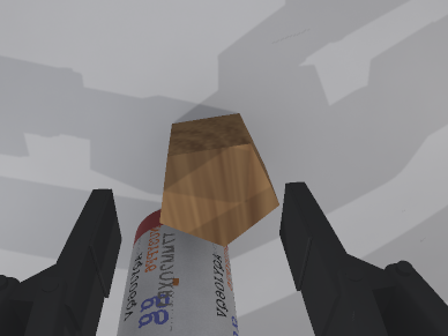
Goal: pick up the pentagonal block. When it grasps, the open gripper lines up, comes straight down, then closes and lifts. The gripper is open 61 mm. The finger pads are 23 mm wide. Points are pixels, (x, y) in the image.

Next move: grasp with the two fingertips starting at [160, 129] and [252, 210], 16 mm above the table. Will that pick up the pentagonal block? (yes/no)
yes
